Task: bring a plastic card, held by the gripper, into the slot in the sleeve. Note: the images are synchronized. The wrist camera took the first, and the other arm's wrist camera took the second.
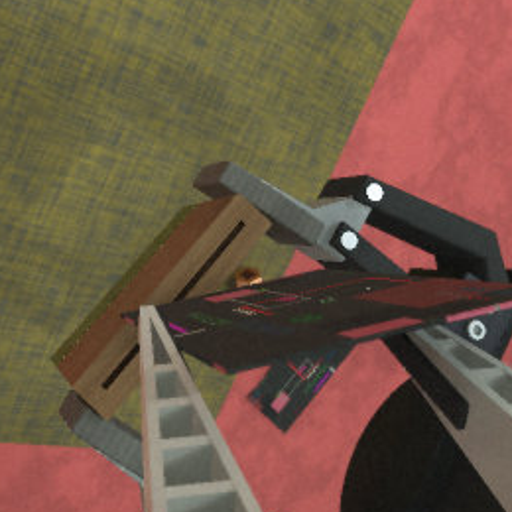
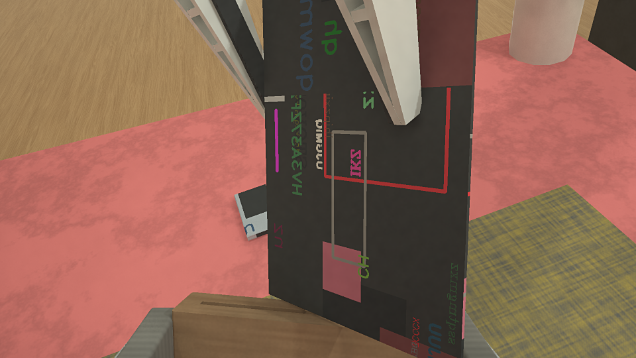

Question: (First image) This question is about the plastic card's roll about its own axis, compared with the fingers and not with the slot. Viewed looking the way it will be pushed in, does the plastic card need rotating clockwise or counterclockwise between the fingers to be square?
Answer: clockwise
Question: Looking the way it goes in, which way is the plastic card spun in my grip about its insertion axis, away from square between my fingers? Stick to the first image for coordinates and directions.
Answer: Counterclockwise
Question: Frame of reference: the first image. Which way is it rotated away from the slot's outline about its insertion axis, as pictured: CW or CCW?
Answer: CW
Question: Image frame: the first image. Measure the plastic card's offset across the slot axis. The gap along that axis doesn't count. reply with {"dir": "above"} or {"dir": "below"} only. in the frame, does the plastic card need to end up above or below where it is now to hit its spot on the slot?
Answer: {"dir": "below"}
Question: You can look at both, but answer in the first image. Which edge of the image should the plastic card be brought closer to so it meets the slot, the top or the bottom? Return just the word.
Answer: bottom
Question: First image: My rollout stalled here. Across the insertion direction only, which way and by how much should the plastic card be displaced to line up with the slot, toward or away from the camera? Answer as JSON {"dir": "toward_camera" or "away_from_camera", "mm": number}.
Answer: {"dir": "toward_camera", "mm": 11.5}
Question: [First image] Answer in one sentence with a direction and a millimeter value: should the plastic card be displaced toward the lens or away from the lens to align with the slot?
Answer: It should be displaced 11.5 mm toward the lens.
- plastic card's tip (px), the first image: [222, 292]
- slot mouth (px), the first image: [175, 302]
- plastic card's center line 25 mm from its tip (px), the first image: [256, 299]
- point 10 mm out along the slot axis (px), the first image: [186, 305]
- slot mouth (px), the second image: [309, 312]
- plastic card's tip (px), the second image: [347, 327]
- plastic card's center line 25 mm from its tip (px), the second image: [348, 216]
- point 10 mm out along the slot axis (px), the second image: [309, 272]
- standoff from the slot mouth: 0.7 mm
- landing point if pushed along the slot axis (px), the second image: [347, 330]
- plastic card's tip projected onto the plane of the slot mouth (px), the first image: [221, 292]
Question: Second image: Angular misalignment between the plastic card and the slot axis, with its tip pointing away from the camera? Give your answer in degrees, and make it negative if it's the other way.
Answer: 0
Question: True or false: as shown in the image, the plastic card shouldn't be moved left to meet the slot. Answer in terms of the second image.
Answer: False
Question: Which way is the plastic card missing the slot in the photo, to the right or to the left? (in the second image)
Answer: It's missing it to the right.
